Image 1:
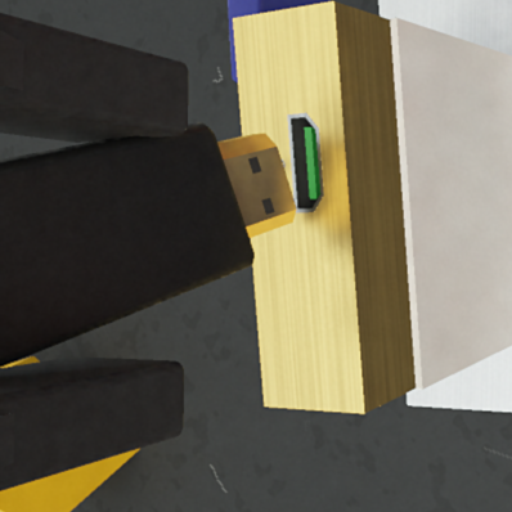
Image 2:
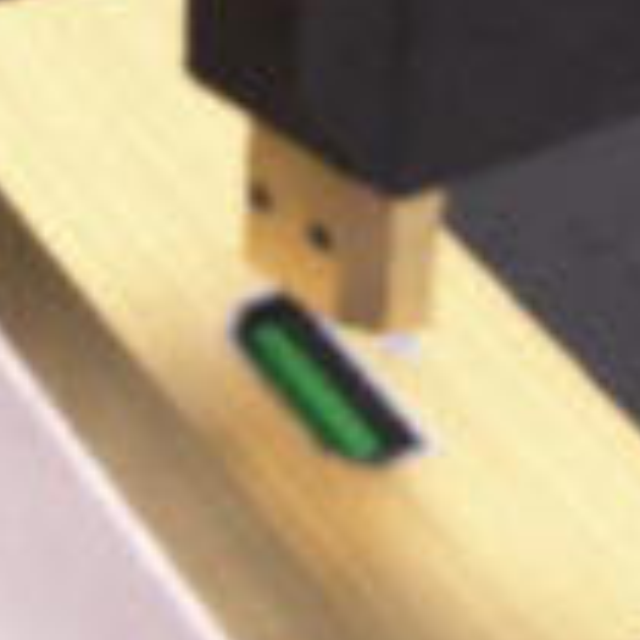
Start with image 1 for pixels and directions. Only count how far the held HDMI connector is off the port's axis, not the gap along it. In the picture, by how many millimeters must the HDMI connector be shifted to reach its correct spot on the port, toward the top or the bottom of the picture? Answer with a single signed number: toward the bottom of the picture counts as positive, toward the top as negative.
-2.3 mm
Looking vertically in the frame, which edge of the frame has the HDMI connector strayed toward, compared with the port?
The bottom edge
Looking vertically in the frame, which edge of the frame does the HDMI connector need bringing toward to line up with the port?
The top edge
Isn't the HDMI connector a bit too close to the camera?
No
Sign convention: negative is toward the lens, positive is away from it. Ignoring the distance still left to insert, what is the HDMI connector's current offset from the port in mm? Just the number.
1.4
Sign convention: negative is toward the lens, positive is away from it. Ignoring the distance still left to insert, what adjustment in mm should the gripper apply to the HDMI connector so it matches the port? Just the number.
-1.4
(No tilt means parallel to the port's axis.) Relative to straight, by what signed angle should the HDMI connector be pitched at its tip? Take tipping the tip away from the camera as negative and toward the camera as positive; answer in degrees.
-8°
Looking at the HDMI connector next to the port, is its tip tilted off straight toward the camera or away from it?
Its tip is tilted off toward the camera.
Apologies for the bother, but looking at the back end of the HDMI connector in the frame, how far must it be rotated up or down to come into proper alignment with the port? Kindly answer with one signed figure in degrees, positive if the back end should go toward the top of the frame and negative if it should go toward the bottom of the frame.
+15°
